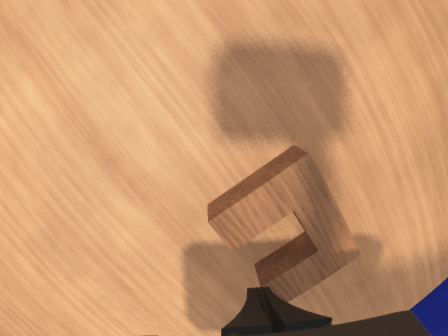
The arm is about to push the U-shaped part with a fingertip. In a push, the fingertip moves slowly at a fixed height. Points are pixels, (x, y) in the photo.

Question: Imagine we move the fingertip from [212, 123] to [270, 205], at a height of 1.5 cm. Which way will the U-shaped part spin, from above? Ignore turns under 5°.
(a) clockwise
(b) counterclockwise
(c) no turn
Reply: c
